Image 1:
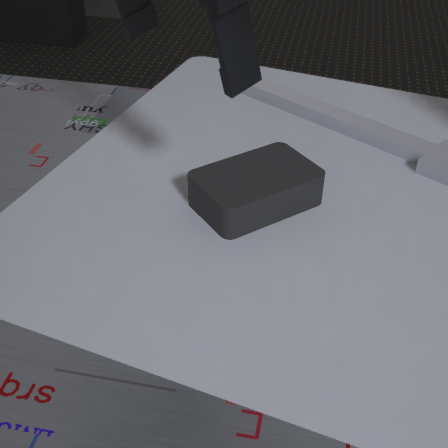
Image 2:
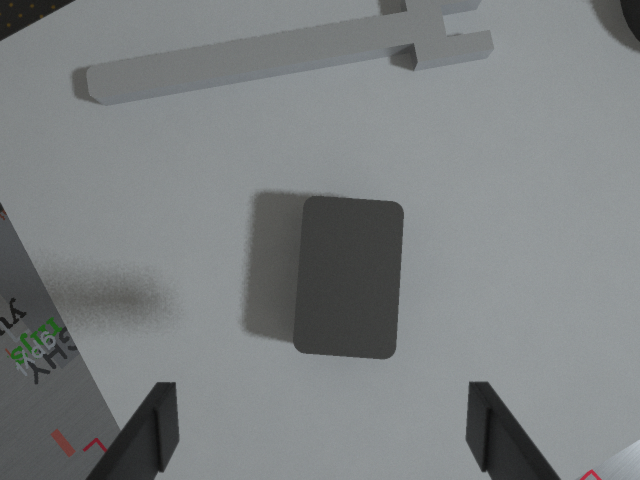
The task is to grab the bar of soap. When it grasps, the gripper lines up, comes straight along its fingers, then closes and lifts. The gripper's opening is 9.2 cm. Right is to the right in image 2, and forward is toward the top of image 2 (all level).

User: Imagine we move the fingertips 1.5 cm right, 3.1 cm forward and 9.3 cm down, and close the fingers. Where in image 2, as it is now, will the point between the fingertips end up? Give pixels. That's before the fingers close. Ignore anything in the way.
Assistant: (350, 297)

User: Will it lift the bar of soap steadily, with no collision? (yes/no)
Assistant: yes

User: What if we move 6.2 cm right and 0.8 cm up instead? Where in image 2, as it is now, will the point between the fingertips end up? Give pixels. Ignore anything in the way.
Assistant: (529, 419)

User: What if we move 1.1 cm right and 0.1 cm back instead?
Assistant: (358, 414)

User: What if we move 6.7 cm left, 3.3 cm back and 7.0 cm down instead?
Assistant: (179, 438)
